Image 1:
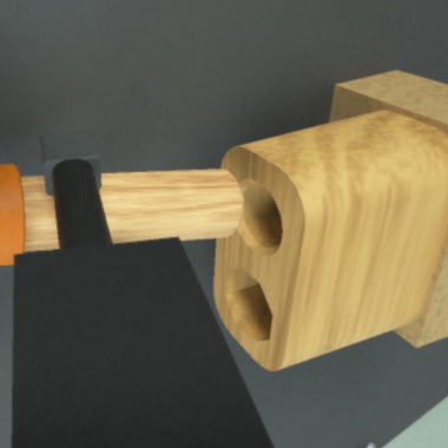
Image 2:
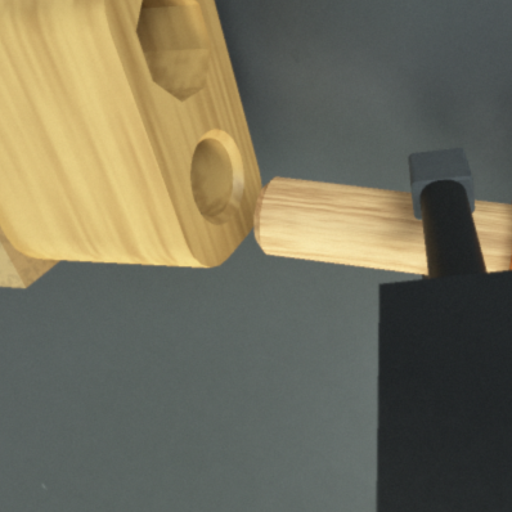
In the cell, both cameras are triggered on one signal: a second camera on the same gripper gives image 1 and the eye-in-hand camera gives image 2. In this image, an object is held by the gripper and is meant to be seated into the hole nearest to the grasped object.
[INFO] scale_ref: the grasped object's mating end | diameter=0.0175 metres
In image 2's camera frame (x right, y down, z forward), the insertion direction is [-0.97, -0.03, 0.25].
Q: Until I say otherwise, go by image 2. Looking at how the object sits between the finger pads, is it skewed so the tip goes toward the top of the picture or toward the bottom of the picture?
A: up
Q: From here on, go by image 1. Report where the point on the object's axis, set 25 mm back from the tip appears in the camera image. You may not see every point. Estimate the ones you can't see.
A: (136, 207)
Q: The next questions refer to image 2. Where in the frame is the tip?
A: (264, 214)
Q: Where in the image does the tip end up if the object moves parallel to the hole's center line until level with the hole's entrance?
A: (225, 213)
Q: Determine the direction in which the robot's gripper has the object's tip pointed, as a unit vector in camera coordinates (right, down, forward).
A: [-0.99, -0.12, 0.08]
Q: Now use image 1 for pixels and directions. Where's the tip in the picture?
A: (229, 202)
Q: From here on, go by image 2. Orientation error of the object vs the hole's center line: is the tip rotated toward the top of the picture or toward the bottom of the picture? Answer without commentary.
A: up
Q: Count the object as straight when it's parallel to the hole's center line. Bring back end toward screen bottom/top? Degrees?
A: Toward screen top, 6°
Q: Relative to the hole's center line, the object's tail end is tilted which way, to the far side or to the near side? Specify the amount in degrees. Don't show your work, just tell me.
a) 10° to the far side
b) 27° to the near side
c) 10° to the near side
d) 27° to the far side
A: a
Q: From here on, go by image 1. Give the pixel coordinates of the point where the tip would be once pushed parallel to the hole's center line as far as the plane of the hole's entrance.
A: (263, 193)
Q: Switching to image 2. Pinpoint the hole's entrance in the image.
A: (219, 177)
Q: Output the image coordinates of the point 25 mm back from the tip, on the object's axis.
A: (373, 228)
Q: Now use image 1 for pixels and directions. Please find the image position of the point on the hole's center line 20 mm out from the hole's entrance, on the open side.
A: (189, 236)
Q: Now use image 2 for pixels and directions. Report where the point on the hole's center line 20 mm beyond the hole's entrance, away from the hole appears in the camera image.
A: (301, 178)
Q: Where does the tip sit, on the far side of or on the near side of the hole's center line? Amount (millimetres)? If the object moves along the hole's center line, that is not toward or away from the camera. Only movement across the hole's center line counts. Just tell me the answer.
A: 2 mm to the far side
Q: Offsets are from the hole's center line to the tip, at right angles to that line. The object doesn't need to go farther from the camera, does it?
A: No, it doesn't.
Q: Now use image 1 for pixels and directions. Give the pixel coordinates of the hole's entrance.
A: (255, 217)
